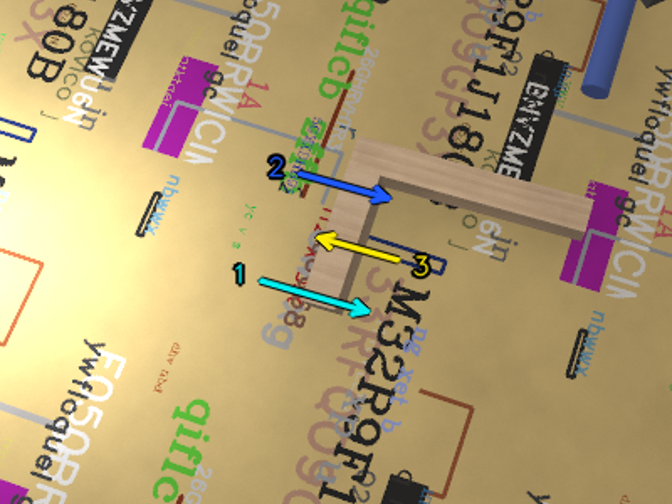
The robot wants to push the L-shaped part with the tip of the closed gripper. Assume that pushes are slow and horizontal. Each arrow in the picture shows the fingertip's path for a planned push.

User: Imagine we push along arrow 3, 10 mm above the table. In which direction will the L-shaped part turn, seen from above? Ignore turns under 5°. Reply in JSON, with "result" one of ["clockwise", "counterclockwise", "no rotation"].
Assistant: {"result": "clockwise"}

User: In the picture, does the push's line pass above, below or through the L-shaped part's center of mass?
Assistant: Below it

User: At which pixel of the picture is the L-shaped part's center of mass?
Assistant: (425, 207)

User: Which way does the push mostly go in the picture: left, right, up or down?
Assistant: left

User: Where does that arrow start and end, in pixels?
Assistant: From (397, 260) to (319, 237)
